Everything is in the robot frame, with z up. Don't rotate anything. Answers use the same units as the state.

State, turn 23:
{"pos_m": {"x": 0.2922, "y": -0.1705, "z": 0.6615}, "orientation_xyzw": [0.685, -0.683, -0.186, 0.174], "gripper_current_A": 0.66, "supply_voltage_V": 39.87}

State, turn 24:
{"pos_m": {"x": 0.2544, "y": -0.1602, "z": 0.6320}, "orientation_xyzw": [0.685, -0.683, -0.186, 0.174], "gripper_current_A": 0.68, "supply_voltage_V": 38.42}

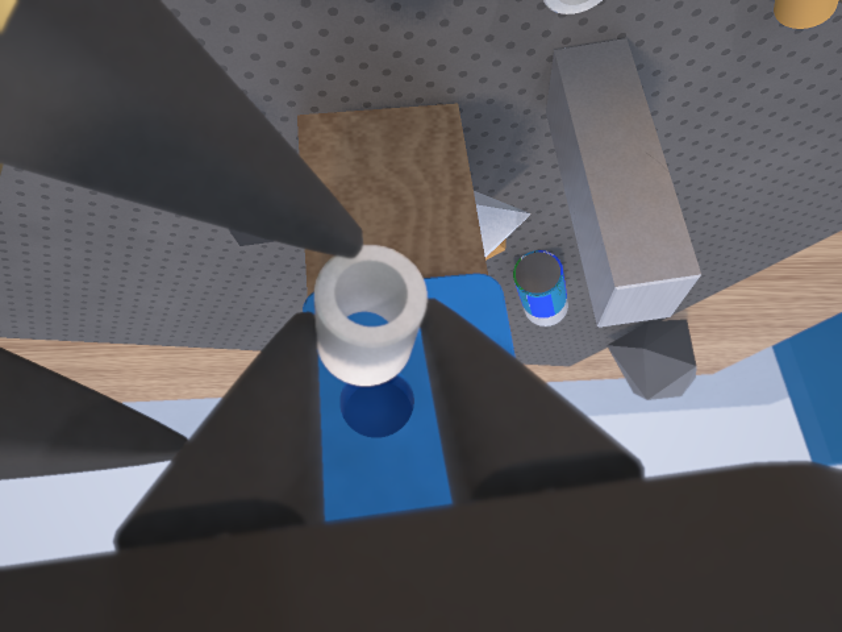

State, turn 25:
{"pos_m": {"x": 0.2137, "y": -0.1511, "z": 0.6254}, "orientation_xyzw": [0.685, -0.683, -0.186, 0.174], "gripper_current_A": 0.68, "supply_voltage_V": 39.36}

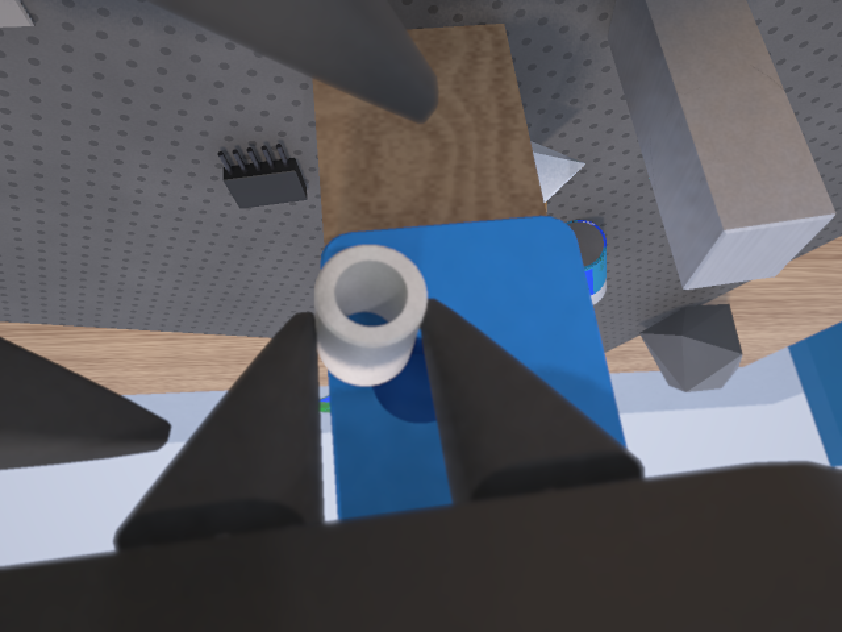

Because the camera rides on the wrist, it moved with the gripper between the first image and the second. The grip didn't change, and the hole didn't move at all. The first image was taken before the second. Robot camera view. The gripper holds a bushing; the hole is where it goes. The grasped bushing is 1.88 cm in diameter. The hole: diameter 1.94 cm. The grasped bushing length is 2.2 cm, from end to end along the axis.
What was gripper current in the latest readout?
0.68 A

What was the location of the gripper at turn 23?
{"x": 0.2922, "y": -0.1705, "z": 0.6615}

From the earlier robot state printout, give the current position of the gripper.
{"x": 0.2137, "y": -0.1511, "z": 0.6254}
